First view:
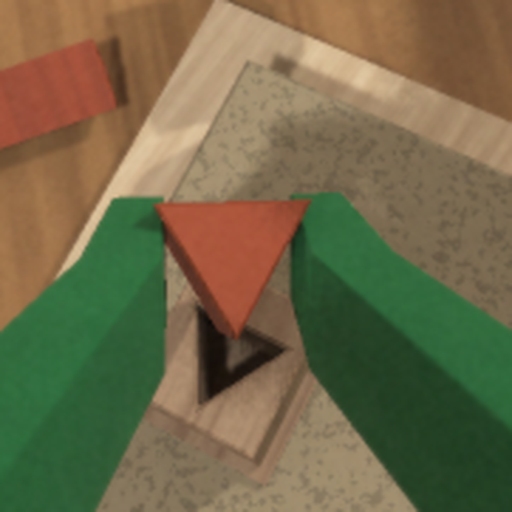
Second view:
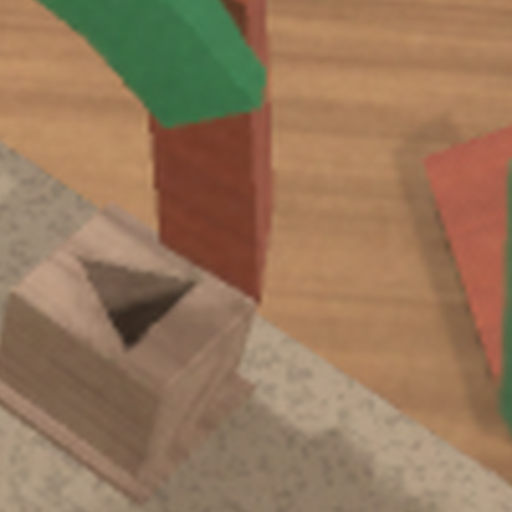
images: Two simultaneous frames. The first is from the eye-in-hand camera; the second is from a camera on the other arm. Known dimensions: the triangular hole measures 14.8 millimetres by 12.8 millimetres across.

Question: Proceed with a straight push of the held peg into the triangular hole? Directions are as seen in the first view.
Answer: No. Tilt the held peg's top 7° left and 12° toward the top of the picture, pivoting on its lower end. Turn it 29° clockwise, as seen from its top. Move the held peg 10 mm toward the bottom of the picture. Then push it straight in.
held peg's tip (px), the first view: [216, 269]
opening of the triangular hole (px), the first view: [226, 352]
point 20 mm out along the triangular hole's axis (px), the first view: [212, 325]
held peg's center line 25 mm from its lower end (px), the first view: [222, 260]
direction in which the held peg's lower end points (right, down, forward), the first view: [0.00, 0.14, 0.99]
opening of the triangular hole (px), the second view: [135, 293]
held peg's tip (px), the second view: [231, 251]
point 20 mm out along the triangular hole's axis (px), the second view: [163, 180]
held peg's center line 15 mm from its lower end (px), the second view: [226, 173]
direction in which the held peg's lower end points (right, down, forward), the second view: [0.12, 0.64, 0.76]
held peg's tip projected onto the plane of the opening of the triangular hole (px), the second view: [215, 308]
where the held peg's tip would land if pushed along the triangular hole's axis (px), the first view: [223, 285]
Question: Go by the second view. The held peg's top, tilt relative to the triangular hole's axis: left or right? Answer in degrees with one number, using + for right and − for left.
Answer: -11
